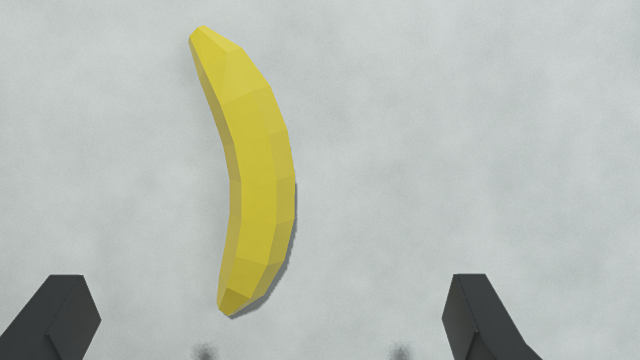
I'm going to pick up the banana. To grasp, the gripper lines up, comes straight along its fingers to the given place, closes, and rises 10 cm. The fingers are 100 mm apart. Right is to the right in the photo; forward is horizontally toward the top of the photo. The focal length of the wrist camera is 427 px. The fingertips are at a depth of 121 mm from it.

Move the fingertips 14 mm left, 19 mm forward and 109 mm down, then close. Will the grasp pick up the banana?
Yes.

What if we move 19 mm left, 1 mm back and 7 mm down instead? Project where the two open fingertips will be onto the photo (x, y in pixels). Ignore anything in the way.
(41, 292) and (378, 291)

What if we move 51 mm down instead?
(156, 243) and (406, 243)
